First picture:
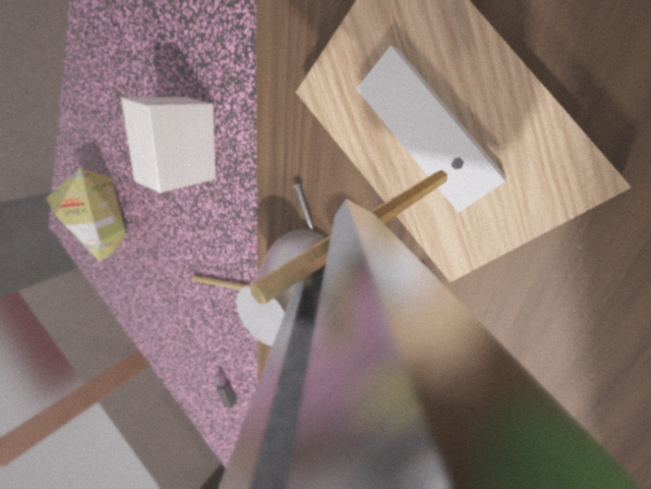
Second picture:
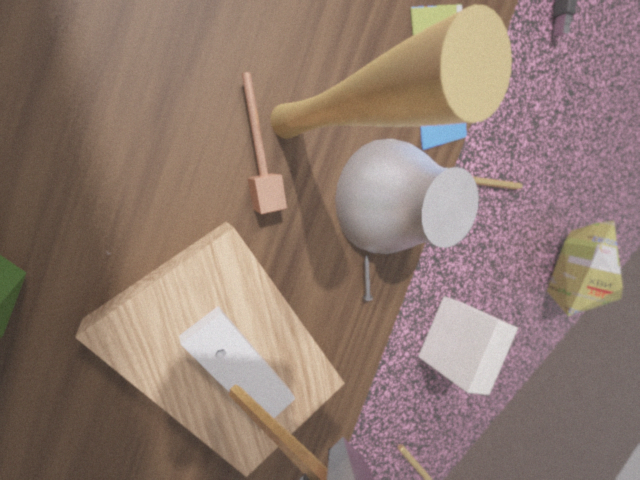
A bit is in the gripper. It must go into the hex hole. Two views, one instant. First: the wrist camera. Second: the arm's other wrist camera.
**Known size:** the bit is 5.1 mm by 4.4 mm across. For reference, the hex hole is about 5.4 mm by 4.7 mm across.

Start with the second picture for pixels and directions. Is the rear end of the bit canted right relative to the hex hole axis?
Yes
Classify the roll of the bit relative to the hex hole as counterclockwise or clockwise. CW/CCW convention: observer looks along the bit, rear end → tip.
Counterclockwise
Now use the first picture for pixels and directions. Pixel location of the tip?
(441, 176)
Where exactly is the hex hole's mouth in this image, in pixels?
(457, 163)
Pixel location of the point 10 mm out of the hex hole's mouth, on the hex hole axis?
(452, 167)
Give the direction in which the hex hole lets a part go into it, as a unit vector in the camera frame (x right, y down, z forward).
[0.52, -0.36, 0.78]
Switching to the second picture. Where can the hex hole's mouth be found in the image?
(220, 354)
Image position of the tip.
(234, 390)
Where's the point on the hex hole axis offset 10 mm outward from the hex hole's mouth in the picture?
(225, 366)
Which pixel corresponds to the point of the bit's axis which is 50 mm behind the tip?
(320, 475)
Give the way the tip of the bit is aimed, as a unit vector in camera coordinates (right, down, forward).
[-0.67, -0.11, 0.74]
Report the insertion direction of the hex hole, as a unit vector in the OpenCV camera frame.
[-0.47, -0.22, 0.86]
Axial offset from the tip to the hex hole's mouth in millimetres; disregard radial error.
26.6 mm
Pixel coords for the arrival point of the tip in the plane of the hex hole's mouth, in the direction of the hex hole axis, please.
(220, 354)
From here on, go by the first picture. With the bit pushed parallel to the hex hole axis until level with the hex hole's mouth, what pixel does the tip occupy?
(457, 163)
